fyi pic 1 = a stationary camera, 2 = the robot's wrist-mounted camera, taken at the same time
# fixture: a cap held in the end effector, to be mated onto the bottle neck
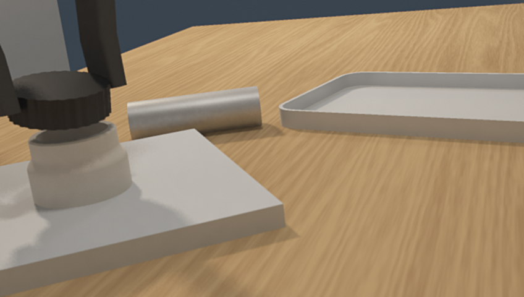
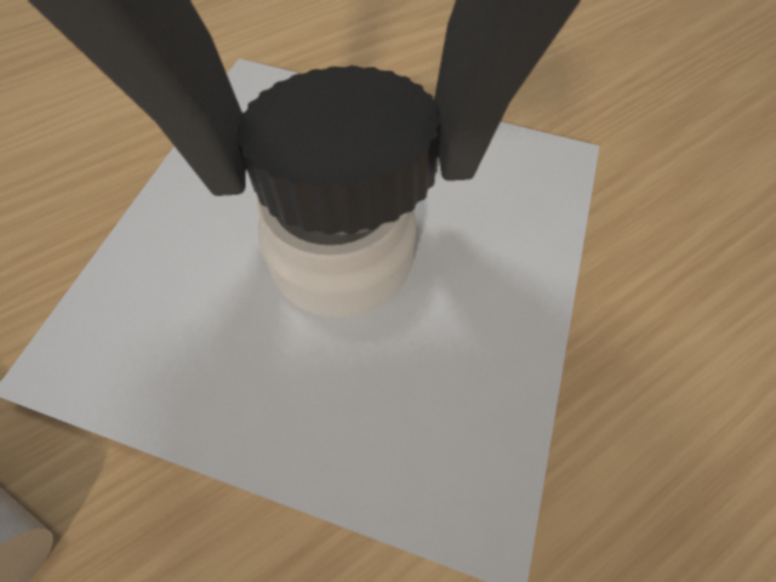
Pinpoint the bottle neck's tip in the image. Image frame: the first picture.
[72, 131]
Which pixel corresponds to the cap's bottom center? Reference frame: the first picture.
[60, 113]
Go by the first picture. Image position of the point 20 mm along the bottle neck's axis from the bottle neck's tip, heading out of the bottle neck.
[64, 93]
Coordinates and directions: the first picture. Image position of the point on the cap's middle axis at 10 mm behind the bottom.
[58, 93]
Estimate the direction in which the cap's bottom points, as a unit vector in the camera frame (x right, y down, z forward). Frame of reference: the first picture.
[-0.03, 0.93, 0.38]
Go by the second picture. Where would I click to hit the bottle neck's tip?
[333, 193]
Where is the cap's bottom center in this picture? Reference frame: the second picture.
[345, 166]
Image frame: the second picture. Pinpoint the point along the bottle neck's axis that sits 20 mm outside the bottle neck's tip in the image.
[325, 141]
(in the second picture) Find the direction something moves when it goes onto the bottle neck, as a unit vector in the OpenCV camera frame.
[-0.01, 0.46, 0.89]
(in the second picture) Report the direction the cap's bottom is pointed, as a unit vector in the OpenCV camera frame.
[0.04, 0.59, 0.81]
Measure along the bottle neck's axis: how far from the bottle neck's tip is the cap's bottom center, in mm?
11 mm
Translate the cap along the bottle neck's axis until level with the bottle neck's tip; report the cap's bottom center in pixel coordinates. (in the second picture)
[347, 192]
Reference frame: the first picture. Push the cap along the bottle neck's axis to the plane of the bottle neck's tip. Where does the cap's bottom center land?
[64, 133]
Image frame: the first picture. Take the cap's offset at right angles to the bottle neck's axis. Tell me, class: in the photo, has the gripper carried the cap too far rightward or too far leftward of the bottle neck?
It has carried it too far leftward.
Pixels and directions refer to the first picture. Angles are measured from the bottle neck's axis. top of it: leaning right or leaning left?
right
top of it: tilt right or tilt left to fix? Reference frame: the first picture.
left
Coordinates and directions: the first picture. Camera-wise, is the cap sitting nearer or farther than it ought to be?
nearer
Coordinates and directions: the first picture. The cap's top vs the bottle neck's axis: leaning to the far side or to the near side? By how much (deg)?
7° to the near side
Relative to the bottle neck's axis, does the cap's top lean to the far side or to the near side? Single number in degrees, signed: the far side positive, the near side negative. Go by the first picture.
-7
